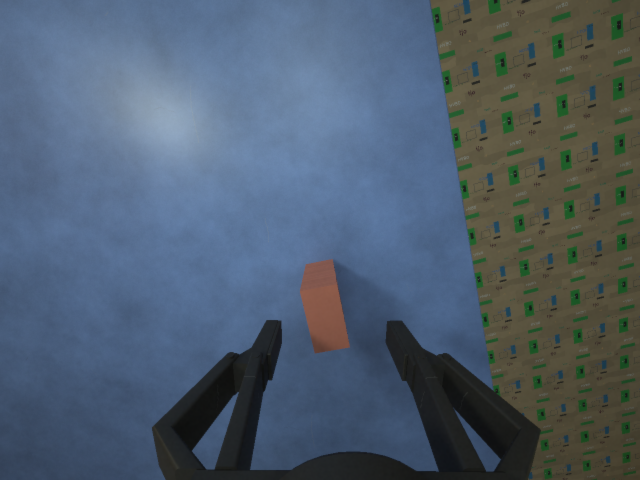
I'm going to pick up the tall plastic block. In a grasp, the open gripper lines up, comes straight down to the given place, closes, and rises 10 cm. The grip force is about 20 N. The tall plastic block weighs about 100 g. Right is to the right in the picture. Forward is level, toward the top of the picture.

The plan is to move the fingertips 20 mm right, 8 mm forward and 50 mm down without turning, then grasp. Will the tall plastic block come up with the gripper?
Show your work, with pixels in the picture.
Open fingertips: (311, 293) and (392, 293)
Their height above the table: 23 mm
Way in: a finger hits the tall plastic block at (307, 307).
Answer: No.

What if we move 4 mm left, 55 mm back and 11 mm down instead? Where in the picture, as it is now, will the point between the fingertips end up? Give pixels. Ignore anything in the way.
(328, 380)

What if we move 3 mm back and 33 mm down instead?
(331, 312)
